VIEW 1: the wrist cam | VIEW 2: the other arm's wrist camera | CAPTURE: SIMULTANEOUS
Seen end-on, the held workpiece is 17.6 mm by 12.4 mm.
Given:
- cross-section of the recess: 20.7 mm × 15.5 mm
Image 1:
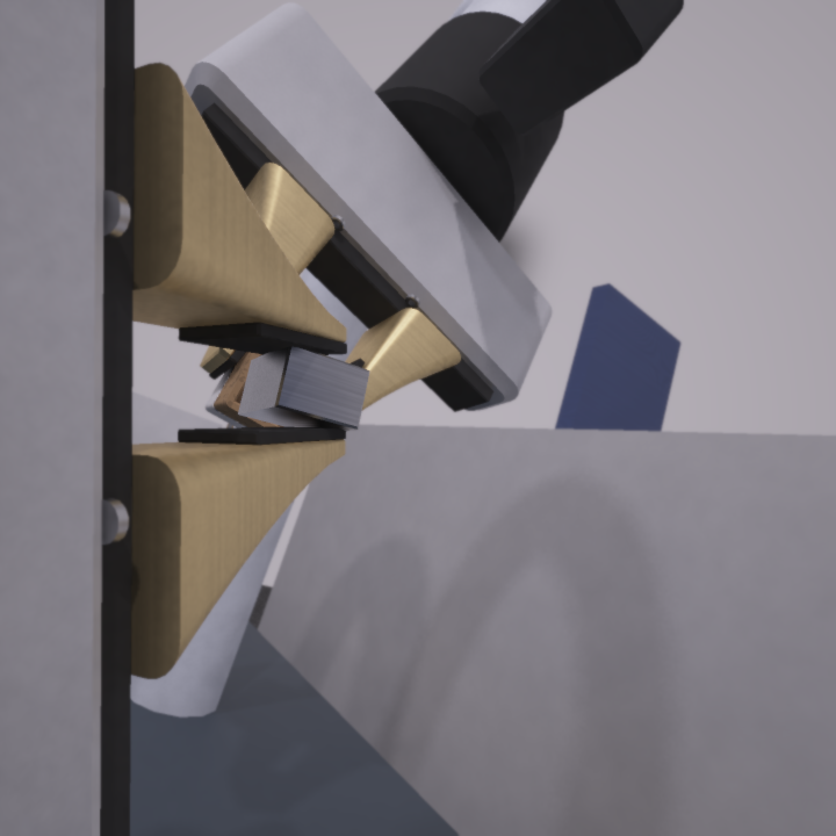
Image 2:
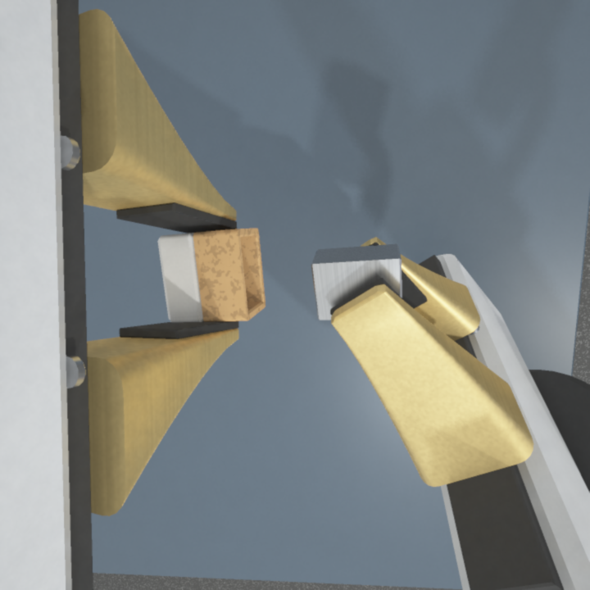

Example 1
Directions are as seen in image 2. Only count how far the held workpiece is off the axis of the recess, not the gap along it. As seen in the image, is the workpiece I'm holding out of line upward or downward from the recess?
downward
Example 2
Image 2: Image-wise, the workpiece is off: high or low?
Low
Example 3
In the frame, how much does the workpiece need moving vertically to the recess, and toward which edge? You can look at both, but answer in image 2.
4.8 mm, toward the top edge
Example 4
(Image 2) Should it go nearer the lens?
Yes
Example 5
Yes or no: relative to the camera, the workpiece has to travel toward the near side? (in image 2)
Yes
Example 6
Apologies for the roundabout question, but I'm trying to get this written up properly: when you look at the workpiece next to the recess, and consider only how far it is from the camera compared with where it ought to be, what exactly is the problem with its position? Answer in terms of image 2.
It's too far from the camera
